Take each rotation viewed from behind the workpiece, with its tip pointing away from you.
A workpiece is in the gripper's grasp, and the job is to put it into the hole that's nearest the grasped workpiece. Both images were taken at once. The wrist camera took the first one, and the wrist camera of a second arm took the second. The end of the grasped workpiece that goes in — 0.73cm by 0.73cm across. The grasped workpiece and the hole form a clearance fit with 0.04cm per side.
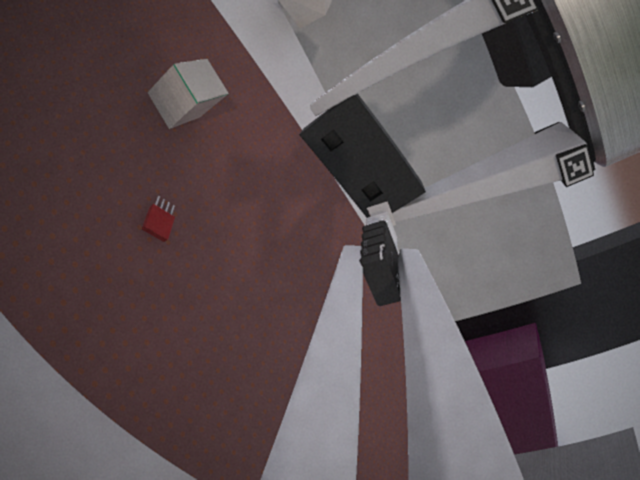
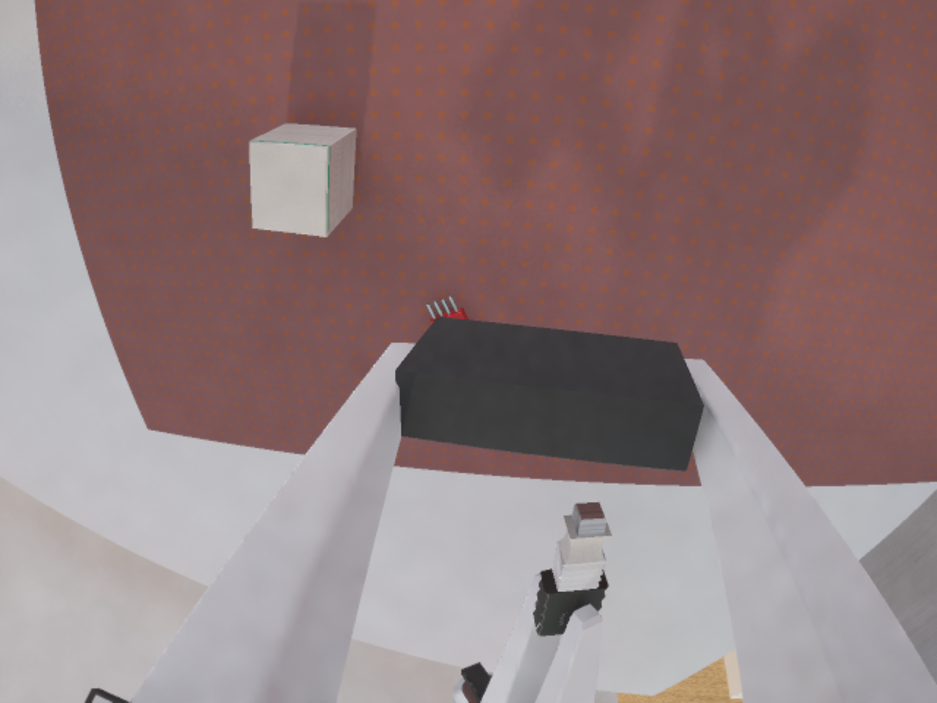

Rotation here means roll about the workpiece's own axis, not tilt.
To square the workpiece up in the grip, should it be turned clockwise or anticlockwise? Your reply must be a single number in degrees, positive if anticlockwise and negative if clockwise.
-24

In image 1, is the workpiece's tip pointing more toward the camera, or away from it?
Away

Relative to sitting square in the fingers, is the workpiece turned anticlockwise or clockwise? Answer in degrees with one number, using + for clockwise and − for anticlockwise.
-24
